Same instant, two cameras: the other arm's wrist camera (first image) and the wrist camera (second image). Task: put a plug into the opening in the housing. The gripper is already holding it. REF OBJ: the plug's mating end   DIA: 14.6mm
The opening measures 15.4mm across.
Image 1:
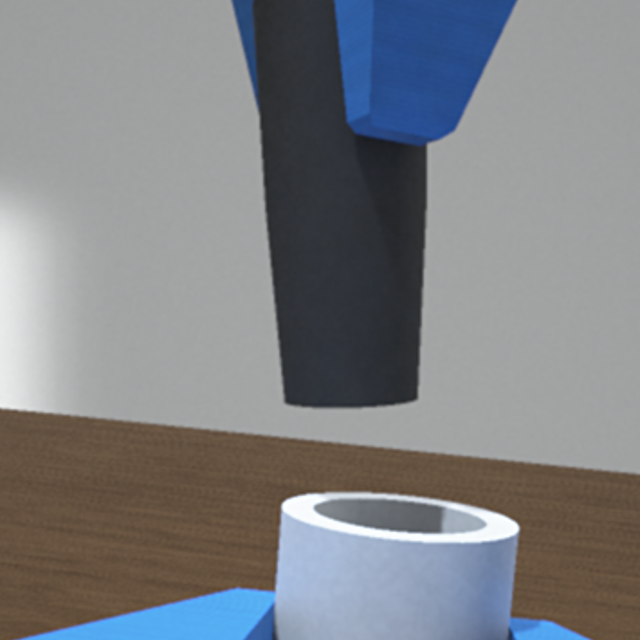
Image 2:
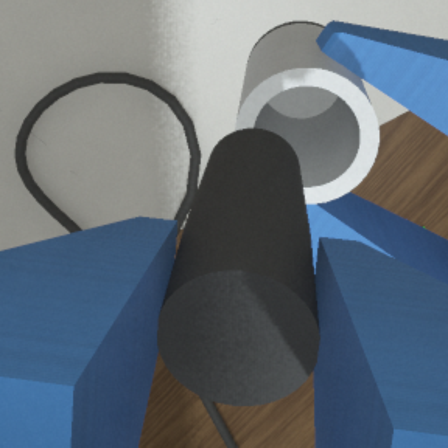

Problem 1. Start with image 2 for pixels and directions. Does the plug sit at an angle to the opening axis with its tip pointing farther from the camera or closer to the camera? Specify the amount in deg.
7° closer
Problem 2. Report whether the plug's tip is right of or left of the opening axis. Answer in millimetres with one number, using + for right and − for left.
-7.3
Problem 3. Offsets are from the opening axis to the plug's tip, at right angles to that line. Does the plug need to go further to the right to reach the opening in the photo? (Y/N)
Y
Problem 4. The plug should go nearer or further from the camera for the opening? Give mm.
Nearer, 1.7 mm.
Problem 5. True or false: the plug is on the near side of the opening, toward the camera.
False
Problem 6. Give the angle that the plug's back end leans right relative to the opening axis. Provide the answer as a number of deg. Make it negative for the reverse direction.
-1
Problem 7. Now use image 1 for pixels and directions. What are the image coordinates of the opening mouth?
[399, 514]
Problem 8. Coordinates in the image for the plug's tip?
[351, 399]
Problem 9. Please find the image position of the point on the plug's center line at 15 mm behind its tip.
[346, 235]
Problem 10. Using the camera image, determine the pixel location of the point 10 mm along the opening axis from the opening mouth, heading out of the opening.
[409, 401]
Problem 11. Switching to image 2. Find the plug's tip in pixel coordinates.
[253, 170]
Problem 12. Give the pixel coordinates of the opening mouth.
[306, 137]
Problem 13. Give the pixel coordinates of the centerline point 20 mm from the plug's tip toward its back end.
[245, 252]
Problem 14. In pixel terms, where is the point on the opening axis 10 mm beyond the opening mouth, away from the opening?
[308, 160]
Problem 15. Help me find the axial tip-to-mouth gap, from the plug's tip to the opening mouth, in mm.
9.4
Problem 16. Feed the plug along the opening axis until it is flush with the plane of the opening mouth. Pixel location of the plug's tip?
[255, 147]
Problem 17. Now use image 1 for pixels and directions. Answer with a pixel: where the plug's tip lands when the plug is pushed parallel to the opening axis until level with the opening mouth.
[342, 499]
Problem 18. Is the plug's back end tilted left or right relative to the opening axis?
left
